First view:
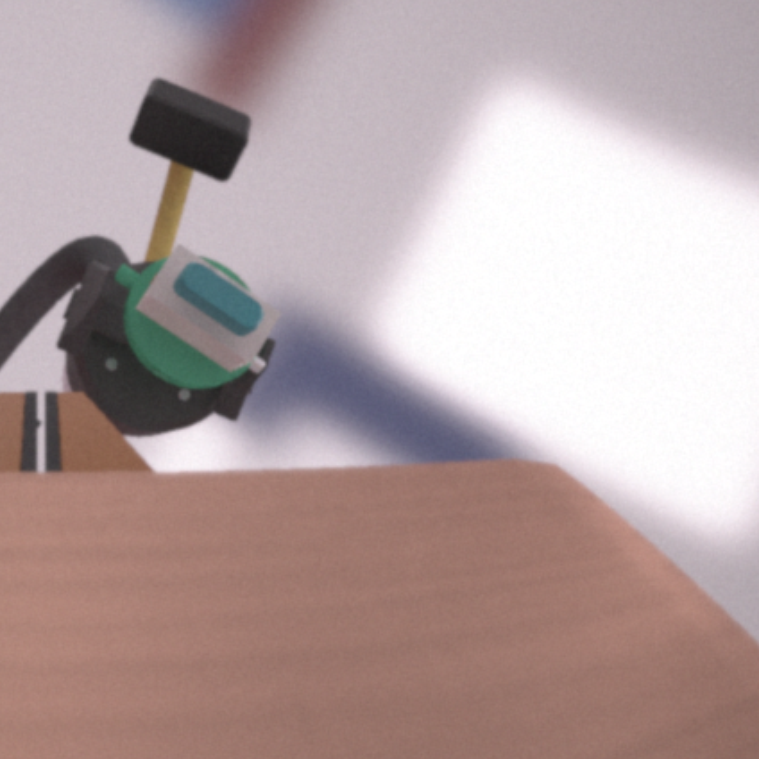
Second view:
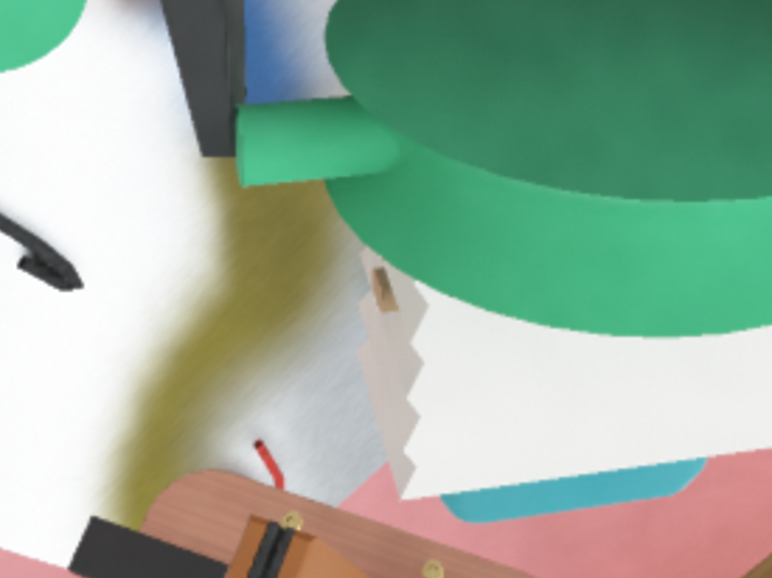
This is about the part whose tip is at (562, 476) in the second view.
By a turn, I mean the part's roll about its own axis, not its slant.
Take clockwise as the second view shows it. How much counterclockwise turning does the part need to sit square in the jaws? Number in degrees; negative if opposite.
-12
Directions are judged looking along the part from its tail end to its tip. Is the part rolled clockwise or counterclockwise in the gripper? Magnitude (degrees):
12° counterclockwise
